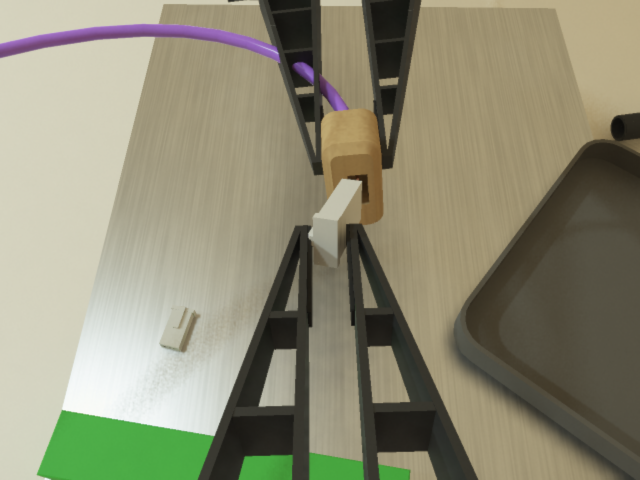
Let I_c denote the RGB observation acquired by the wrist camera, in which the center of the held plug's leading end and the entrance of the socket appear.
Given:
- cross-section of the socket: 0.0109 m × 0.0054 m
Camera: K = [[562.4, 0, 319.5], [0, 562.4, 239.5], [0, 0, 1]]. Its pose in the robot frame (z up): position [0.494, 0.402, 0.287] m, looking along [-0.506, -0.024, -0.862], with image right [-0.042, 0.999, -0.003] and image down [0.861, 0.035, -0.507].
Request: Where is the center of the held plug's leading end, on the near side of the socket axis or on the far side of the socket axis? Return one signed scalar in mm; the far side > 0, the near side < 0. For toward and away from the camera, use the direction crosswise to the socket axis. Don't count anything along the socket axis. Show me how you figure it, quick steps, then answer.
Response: Tip at x=351, y=198, socket at x=358, y=190
Gap along the axis ≈ 10.7 mm
Pushed straight in, it lands at x=350, y=170
Its miss has a component of 20.5 px to the near side
Scale that way ≈ 2.84 px/mm
Offset = 20.5 / 2.84 = 7.2 mm
So: -7.2

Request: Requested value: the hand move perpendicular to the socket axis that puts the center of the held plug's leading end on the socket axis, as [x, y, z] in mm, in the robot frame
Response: [1.3, 2.6, -6.9]

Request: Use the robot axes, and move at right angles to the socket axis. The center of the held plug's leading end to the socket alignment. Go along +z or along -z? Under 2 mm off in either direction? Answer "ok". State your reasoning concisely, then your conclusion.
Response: Move right ≈ 1.8 mm, along [-0.07, 0.99, 0.09]
Move to the far side ≈ 7.2 mm, along [0.20, 0.11, -0.97]
z: 1.8 × 0.09 + 7.2 × -0.97 = -6.8 mm
So: -z

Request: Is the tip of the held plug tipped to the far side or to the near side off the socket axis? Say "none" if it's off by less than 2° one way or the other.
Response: Far side

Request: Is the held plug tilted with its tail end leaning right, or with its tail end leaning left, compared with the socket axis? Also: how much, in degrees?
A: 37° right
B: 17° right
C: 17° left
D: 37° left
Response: C

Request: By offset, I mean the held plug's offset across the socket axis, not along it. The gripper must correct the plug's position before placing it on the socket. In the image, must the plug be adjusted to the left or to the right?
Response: To the right

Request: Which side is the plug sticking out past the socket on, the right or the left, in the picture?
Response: left

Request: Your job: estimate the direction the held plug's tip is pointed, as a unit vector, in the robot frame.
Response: [-0.85, 0.27, -0.44]

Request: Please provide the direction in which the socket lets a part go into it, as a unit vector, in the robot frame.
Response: [-0.98, -0.05, -0.21]

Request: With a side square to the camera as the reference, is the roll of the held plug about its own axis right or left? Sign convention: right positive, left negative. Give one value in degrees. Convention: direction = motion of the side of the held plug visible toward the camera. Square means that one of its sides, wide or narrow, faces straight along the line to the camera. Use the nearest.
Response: -26

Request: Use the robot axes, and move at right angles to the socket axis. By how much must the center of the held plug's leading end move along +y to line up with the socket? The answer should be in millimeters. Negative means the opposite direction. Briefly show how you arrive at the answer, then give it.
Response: Move right ≈ 1.8 mm, along [-0.07, 0.99, 0.09]
Move to the far side ≈ 7.2 mm, along [0.20, 0.11, -0.97]
y: 1.8 × 0.99 + 7.2 × 0.11 = 2.6 mm
So: 2.6

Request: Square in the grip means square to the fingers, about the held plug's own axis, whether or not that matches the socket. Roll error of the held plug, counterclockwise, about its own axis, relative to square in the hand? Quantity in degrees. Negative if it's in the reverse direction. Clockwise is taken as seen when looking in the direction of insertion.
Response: -2

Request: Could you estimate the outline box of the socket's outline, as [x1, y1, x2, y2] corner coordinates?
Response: [346, 174, 369, 205]

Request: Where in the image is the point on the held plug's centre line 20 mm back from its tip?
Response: x=327, y=239

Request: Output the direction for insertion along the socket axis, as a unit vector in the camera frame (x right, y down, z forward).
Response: [-0.01, -0.74, 0.67]

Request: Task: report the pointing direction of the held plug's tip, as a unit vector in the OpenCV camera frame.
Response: [0.31, -0.50, 0.81]

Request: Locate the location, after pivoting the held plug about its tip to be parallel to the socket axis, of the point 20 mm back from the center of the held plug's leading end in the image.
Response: x=356, y=260
